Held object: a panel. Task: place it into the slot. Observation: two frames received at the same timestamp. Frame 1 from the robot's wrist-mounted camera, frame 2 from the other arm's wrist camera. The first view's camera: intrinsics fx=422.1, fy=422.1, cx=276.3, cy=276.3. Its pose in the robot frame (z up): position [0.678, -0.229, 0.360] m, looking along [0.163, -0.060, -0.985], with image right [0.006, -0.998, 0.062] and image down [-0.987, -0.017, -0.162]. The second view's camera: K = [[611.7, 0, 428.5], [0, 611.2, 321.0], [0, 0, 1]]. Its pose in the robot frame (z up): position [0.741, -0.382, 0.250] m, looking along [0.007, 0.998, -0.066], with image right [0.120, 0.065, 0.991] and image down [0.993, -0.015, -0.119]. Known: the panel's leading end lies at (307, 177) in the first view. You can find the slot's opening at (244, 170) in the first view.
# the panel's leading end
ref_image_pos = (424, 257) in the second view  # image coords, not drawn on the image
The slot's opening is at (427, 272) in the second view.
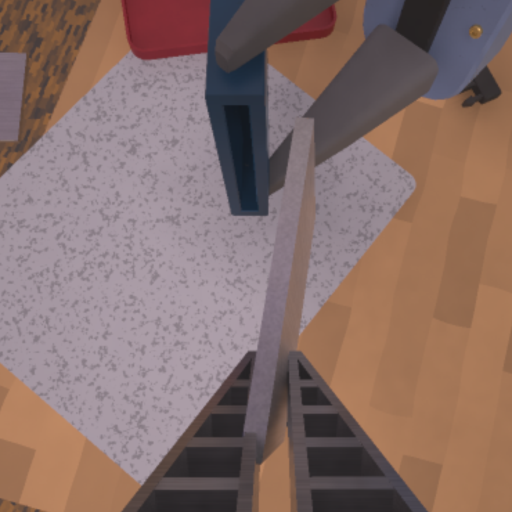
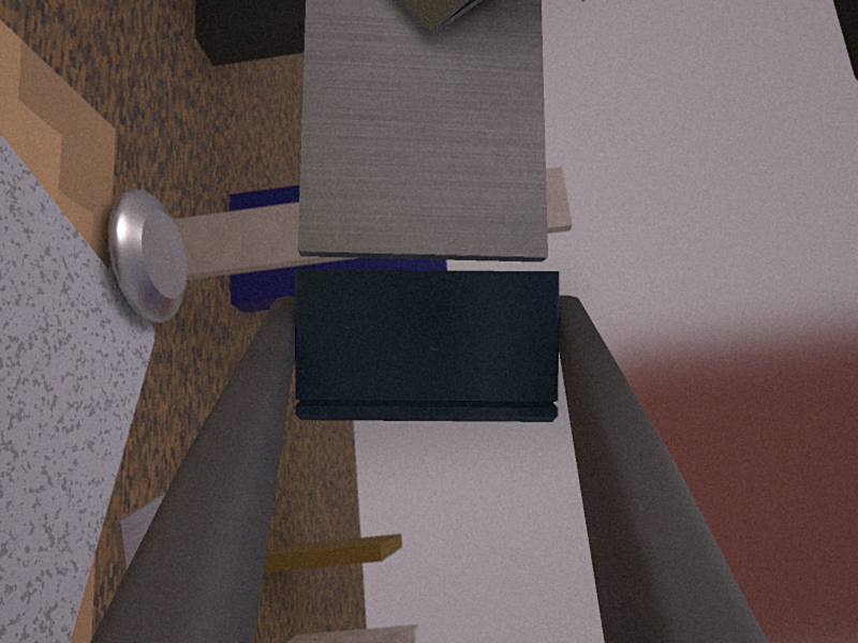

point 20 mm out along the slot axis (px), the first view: (242, 232)
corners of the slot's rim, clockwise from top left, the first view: (223, 106), (248, 106), (257, 211), (241, 211)
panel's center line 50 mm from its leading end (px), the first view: (282, 342)
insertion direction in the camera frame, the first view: [0.00, -0.96, 0.29]
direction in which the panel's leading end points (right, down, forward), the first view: [0.15, -0.95, 0.28]
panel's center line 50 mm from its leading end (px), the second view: (425, 48)
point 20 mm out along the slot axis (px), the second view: (428, 193)
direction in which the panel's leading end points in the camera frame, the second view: [0.00, 0.99, -0.14]
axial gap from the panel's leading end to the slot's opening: 2.1 mm
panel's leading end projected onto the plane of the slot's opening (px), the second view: (424, 266)
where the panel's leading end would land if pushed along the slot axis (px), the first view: (307, 170)

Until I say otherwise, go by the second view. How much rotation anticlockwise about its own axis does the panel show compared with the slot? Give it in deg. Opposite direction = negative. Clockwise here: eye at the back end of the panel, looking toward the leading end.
5.6

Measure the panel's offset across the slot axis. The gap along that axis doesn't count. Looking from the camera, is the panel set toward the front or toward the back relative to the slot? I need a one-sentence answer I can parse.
It is set toward the front.

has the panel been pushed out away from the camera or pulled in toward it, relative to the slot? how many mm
pulled in toward the camera, 19.0 mm

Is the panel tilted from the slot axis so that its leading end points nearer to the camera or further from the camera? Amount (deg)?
nearer, 8.9°

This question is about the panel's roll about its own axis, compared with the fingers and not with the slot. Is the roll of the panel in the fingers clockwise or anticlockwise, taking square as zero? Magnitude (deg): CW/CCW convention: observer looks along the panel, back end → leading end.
anticlockwise, 5.7°

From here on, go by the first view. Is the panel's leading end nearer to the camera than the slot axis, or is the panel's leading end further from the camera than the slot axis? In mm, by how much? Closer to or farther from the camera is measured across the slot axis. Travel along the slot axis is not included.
further, 0.6 mm
